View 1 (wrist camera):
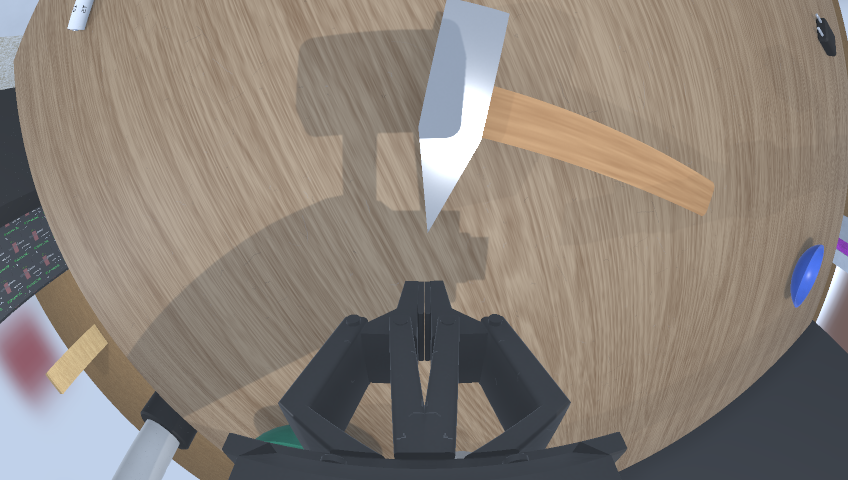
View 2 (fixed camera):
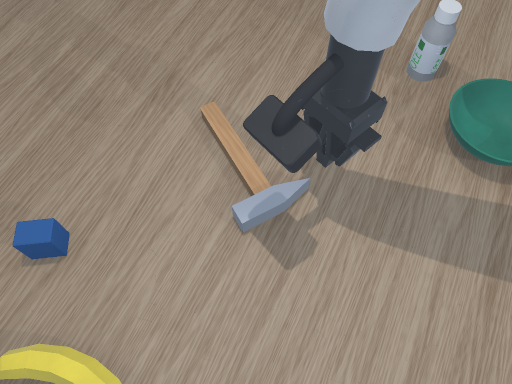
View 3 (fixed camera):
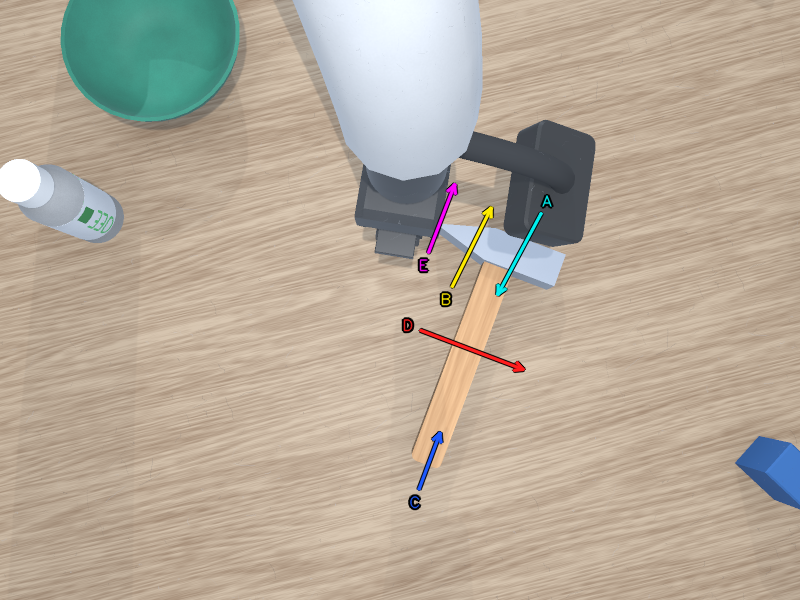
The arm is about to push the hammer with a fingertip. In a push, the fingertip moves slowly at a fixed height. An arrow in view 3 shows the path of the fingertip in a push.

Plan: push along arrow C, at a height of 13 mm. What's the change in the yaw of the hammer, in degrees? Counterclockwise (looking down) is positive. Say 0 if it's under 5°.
0

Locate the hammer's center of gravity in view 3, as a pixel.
(502, 264)
